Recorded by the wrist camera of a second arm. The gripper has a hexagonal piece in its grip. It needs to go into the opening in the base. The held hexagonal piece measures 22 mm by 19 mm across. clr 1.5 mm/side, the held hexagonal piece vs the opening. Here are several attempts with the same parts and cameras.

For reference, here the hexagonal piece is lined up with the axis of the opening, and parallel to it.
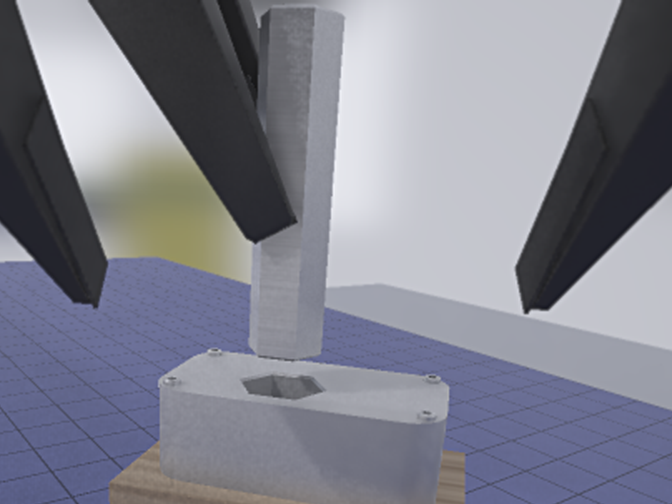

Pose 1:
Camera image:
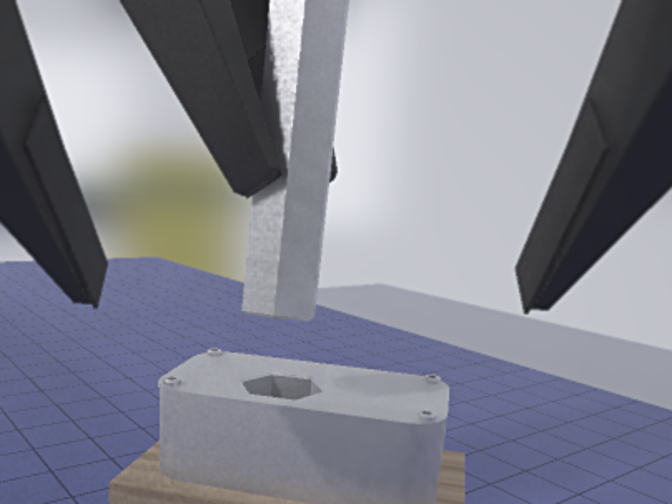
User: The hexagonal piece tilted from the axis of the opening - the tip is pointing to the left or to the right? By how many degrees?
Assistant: 3 deg left

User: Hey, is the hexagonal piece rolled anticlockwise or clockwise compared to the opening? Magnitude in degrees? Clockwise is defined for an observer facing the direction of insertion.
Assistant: 23 deg clockwise
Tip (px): [278, 316]
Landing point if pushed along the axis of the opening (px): [275, 392]
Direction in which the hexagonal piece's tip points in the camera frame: [-0.10, 0.98, 0.16]

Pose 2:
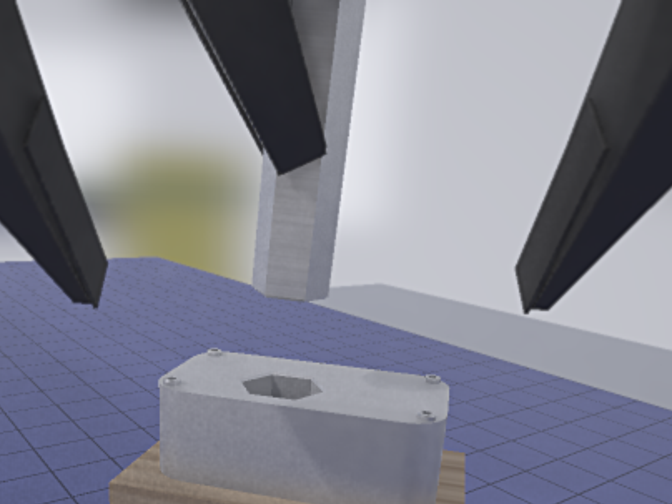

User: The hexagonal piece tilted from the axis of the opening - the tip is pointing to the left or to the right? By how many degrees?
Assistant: 3 deg left

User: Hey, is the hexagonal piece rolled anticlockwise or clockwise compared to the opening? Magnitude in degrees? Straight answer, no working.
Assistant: 7 deg anticlockwise
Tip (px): [289, 294]
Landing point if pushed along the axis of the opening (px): [284, 387]
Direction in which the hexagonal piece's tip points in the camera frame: [-0.11, 0.94, 0.32]

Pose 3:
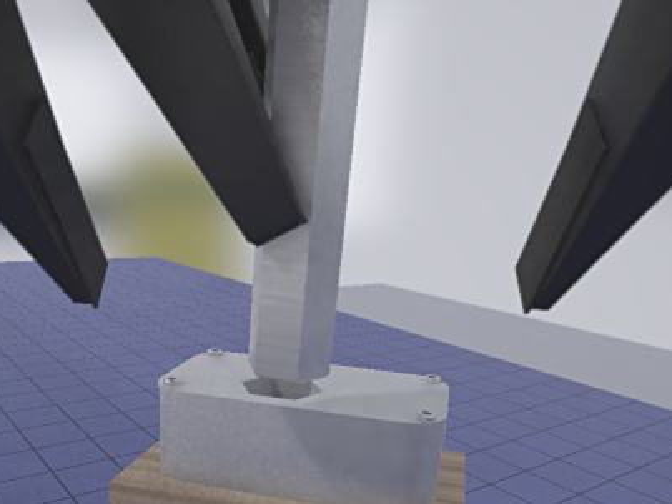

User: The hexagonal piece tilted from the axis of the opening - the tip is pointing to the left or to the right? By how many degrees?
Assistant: 1 deg left

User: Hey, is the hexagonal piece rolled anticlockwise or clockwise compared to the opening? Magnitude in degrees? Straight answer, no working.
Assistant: 4 deg clockwise
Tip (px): [287, 370]
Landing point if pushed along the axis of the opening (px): [285, 414]
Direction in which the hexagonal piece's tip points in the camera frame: [-0.08, 0.94, 0.32]

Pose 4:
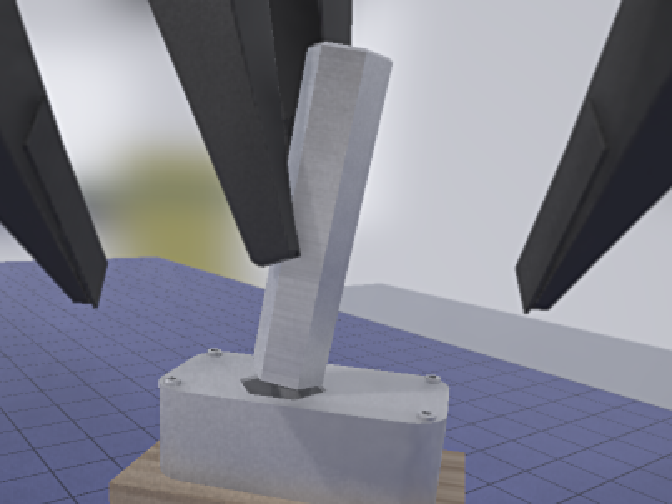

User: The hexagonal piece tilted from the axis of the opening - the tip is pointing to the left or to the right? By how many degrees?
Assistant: 8 deg left

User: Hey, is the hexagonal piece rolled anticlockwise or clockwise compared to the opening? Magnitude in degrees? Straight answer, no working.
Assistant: 1 deg anticlockwise
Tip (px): [286, 377]
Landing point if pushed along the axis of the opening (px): [285, 385]
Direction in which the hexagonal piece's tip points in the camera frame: [-0.18, 0.92, 0.34]

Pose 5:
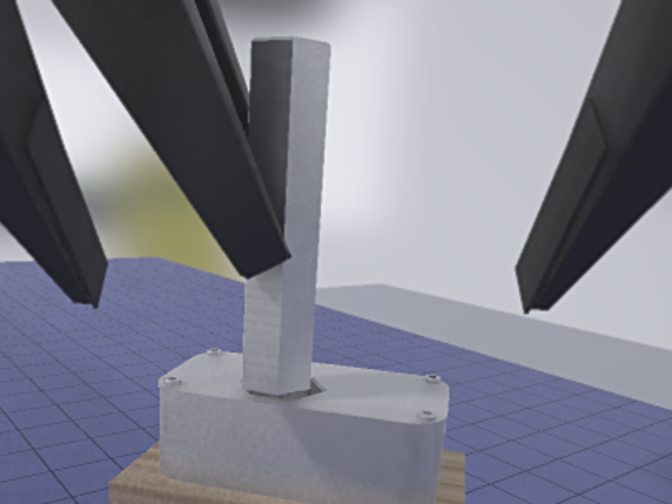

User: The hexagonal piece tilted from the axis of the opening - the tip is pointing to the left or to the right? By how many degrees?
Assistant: 0 deg

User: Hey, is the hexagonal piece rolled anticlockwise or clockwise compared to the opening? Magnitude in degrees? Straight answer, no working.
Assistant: 11 deg clockwise
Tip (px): [275, 384]
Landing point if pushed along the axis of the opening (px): [274, 390]
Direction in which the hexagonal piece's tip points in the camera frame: [-0.05, 0.94, 0.32]

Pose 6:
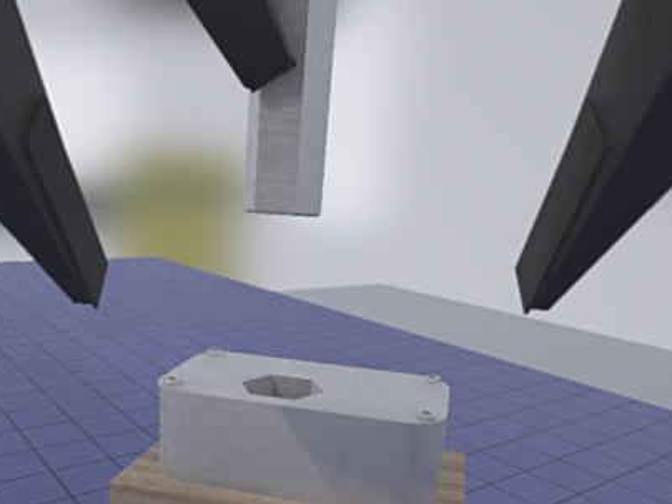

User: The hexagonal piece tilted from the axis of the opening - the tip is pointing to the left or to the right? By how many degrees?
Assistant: 1 deg left

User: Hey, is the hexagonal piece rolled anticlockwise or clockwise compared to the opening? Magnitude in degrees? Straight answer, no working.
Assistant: 3 deg anticlockwise
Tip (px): [281, 214]
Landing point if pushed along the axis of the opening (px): [273, 383]
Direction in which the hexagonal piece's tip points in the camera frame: [-0.07, 0.96, 0.26]

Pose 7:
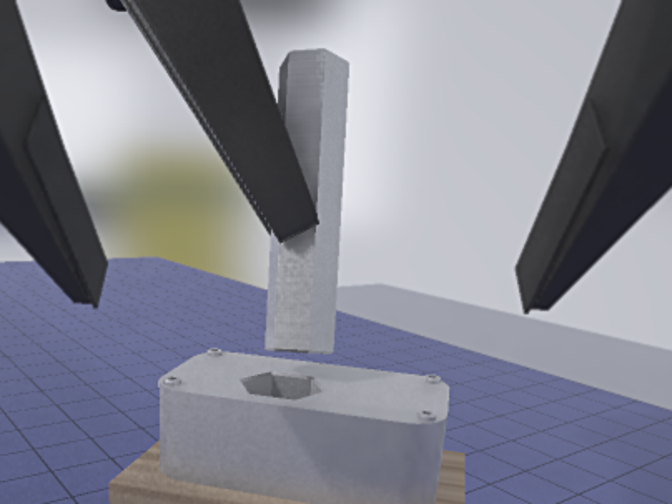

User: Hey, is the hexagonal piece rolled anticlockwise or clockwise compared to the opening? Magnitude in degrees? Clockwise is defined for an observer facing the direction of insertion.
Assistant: 1 deg clockwise
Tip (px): [298, 352]
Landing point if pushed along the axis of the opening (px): [297, 375]
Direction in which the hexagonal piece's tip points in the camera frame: [-0.05, 1.00, 0.05]
